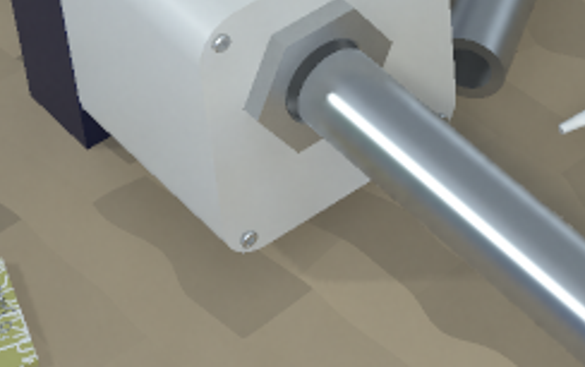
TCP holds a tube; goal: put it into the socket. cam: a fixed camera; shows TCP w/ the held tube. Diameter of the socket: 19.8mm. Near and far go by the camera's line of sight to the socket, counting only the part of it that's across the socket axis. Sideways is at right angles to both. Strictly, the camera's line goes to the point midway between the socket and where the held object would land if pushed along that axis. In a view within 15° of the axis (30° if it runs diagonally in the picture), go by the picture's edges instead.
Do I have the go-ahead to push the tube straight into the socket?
Yes. It's lined up and straight, so guide it straight in.
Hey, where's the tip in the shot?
(334, 87)
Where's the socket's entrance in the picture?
(326, 81)
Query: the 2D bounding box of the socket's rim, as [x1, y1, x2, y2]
[288, 40, 363, 121]
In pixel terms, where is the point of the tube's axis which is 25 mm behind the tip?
(407, 150)
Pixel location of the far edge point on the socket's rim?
(347, 99)
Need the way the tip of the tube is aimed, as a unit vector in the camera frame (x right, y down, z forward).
[-0.66, -0.45, 0.59]
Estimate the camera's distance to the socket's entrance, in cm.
58.7 cm
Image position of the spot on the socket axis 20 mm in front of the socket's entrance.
(384, 131)
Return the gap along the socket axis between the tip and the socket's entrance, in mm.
3 mm
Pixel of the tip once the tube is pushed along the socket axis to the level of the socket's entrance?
(326, 81)
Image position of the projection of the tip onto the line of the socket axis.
(333, 87)
